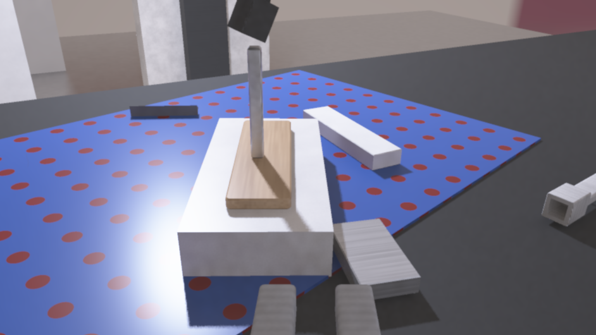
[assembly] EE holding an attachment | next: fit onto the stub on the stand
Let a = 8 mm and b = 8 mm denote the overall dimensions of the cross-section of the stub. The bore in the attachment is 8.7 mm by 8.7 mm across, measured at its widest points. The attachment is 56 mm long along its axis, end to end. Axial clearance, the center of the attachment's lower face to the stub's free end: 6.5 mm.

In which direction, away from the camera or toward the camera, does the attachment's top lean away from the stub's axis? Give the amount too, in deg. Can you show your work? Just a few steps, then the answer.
If it were straight, the attachment would be seen about 79° from end-on
It's seen about 89° from end-on
Its top leans 89 - 79 = 10° away from the camera, so its lower end points toward the camera
Answer: away, 10 degrees
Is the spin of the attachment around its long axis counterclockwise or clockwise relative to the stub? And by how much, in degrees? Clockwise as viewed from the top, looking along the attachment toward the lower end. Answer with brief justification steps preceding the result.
Across its lower end, its midline runs from (233, 29) to (258, 39)
Matched to the stub, that would run from (231, 28) to (260, 41)
So it's rolled about 34° counterclockwise
Answer: counterclockwise, 34 degrees
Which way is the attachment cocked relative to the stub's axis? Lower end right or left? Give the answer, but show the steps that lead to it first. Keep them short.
Lower end at (246, 34)
10 mm back along its center line: (252, 17)
If it were straight, that would be at (245, 16)
The difference has a component of 7.1 px right
At about 1.8 px/mm, that's 7.1 / 1.8 = 3.9 mm
Its top leans asin(3.9 / 10) = 23° that way, so its lower end points left
Answer: left
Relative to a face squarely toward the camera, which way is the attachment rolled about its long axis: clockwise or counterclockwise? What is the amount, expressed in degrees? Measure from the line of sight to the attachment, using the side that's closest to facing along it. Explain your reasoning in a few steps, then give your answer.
Across its lower end, its midline runs from (233, 29) to (258, 39)
Square to the camera, that would run from (231, 28) to (260, 41)
So it's rolled about 32° counterclockwise
Answer: counterclockwise, 32 degrees
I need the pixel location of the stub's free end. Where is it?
(254, 46)
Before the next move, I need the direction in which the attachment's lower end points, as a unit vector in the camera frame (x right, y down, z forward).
[-0.40, 0.89, 0.24]
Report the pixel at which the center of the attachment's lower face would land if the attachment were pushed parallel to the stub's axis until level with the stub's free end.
(246, 46)
